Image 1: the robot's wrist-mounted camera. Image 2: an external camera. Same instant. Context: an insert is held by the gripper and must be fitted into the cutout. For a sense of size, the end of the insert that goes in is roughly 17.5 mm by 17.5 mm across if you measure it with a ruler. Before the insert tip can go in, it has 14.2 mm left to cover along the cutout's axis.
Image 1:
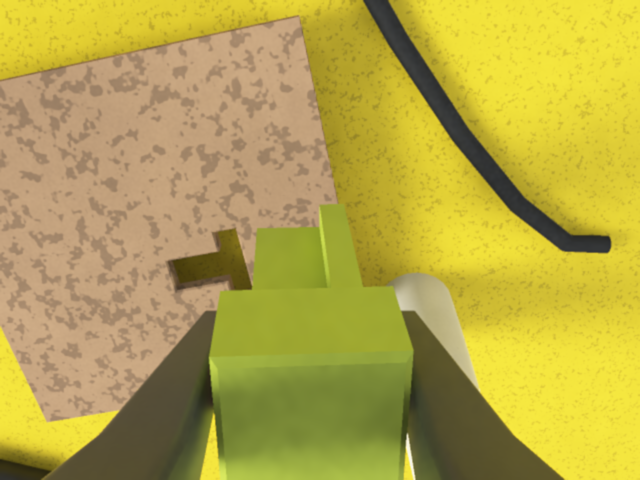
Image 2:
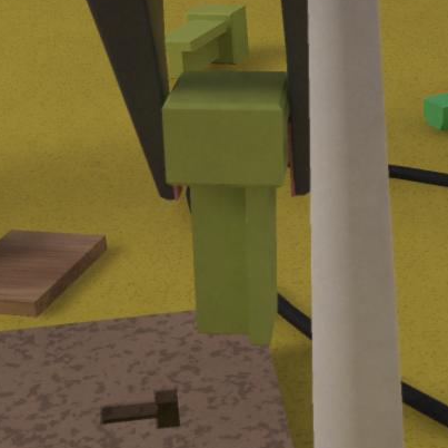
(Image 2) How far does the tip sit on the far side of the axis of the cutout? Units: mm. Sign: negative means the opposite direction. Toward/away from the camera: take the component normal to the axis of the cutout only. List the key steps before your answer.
Image 2: tip at x=236, y=327, cutout at x=140, y=410
Image 1: tip at x=300, y=243, cutout at x=208, y=269
Let g be the gap along the axis, d the offset away from image 2's camera, and s the offset to the right in image 2
s ≈ 24.4 mm
In image 2 it looks 16.0 mm out along the axis: 0.87 g + 0.49 d - 0.02 s = 16.0
In image 1 it looks -11.0 mm out along the axis: 0.48 g - 0.74 d - 0.47 s = -11.0
Solving: g = 14.1 mm, d = 8.5 mm
So: 8.5
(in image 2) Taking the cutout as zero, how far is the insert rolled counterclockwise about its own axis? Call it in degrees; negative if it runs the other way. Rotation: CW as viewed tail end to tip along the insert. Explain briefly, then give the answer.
Across its tip, its midline runs from x=201, y=326 to x=272, y=328
Matched to the cutout, that would run from x=200, y=329 to x=272, y=325
So it's rolled about 12° clockwise
So: -12
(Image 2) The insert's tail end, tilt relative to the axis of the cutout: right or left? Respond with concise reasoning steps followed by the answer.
Tip at x=236, y=327
50 mm back along its center line: x=230, y=117
If it were straight, that would be at x=217, y=116
The difference has a component of 11.9 px right
At about 4.71 px/mm, that's 11.9 / 4.71 = 2.5 mm
Its tail end leans asin(2.5 / 50) = 3° that way, so its tip points left
So: right
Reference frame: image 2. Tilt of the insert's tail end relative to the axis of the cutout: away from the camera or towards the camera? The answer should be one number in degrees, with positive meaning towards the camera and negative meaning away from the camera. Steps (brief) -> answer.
Tip at x=236, y=327
50 mm back along its center line: x=230, y=117
If it were straight, that would be at x=217, y=116
The difference has a component of 1.8 px towards the camera
At about 1.42 px/mm, that's 1.8 / 1.42 = 1.3 mm
Its tail end leans asin(1.3 / 50) = 1° that way, so its tip points away from the camera
So: 1
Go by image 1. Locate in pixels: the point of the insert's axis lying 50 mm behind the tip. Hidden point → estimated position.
x=310, y=403
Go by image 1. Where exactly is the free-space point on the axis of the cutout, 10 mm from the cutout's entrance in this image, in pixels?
x=201, y=290
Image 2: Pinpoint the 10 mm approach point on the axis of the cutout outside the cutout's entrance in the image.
x=135, y=372
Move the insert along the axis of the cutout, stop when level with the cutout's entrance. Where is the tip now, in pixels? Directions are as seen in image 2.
x=241, y=380
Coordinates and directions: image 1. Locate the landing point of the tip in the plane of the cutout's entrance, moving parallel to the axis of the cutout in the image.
x=302, y=216
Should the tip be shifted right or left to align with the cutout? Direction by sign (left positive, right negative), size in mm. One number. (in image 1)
18.4
